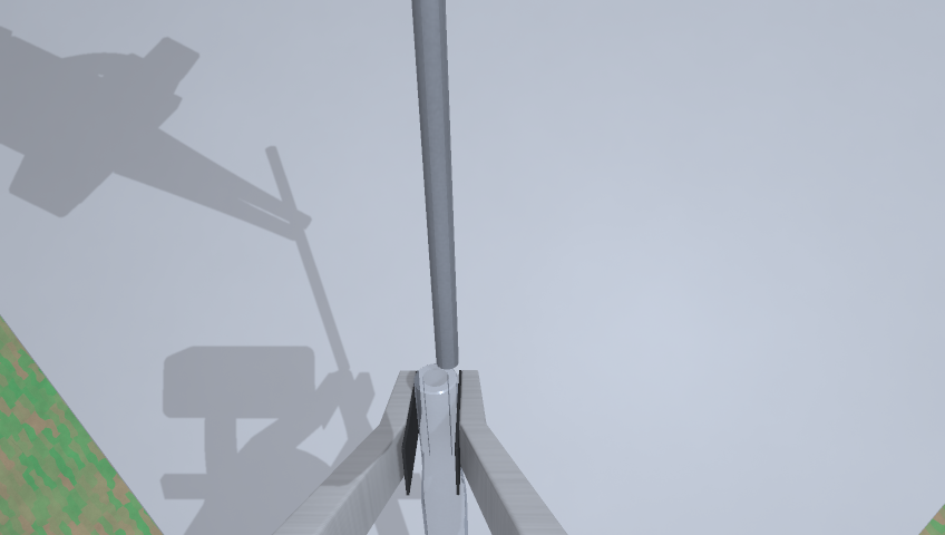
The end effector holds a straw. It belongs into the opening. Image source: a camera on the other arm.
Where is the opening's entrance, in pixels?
(435, 377)
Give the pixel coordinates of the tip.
(447, 361)
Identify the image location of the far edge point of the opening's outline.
(435, 368)
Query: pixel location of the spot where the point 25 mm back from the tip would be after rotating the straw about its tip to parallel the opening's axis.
(443, 279)
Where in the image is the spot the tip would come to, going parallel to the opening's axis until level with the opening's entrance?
(448, 377)
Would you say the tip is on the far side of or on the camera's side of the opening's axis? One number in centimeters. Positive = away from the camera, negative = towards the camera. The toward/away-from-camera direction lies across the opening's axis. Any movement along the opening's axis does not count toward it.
-0.04
